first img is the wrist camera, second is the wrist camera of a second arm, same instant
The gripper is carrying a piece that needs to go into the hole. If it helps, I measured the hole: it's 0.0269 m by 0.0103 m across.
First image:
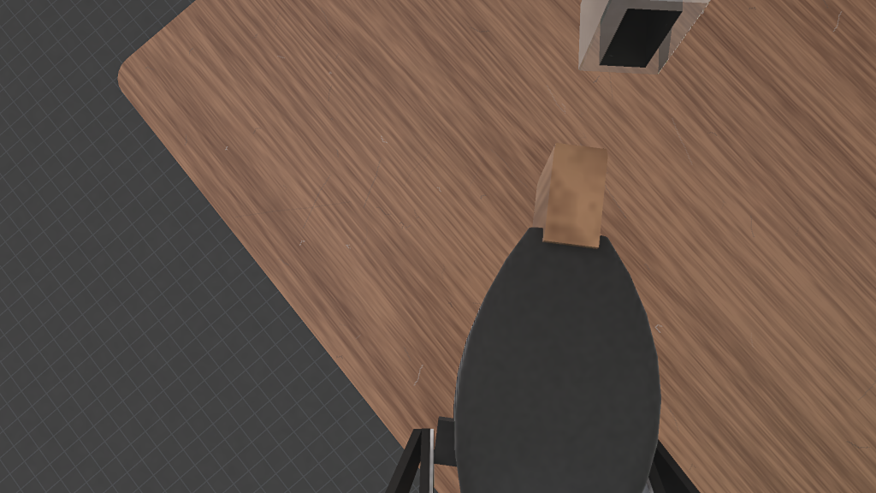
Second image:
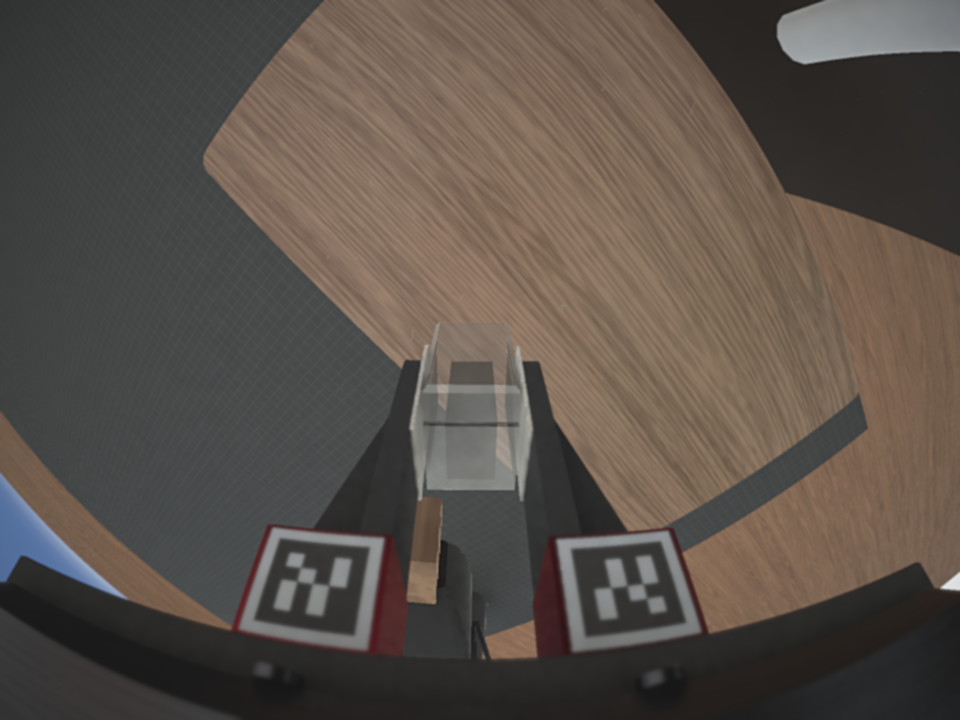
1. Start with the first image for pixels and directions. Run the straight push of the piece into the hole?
Not yet. Swing the piece's back end 4° right, pivoting on its leading end. Move the piece 12.6 mm right and 4.5 mm away from the camera. Then slide it straight in.

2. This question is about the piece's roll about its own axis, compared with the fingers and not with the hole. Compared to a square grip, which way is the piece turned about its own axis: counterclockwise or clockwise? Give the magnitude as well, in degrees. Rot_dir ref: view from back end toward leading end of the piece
0°
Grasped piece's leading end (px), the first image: [570, 164]
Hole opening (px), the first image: [637, 40]
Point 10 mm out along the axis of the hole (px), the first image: [636, 86]
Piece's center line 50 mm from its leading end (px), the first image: [542, 420]
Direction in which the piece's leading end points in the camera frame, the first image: [0.13, -0.98, 0.16]
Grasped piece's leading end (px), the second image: [422, 527]
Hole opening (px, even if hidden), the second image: [471, 443]
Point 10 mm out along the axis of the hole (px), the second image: [470, 474]
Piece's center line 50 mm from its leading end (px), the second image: [422, 620]
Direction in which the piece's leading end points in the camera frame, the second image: [0.09, -0.90, -0.42]
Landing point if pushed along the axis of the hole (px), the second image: [415, 446]
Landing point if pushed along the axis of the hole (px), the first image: [574, 33]
